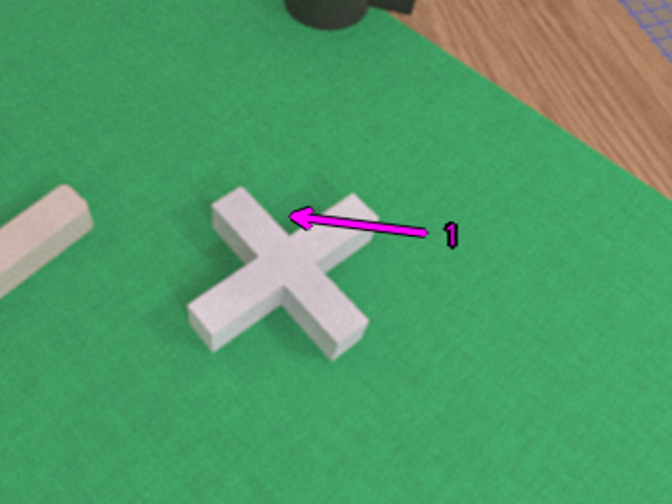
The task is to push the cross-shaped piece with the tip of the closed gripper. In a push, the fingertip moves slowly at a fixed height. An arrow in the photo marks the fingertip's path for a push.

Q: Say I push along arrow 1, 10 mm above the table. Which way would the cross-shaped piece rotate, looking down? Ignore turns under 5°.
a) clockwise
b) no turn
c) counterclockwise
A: c
